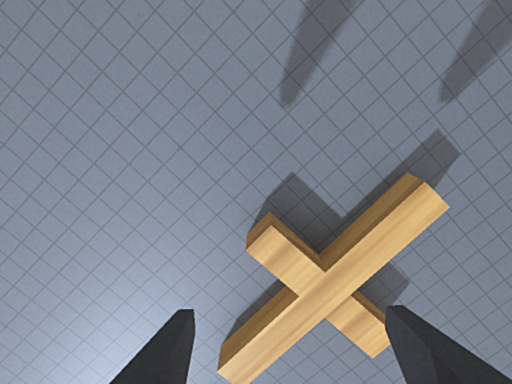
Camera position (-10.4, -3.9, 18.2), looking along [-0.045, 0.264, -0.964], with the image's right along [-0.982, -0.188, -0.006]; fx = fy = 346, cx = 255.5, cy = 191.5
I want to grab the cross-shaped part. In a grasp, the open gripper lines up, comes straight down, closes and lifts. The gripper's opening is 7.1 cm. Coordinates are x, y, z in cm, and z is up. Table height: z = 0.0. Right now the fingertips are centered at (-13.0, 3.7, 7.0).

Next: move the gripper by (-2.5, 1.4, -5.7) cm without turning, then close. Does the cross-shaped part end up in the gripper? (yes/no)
yes
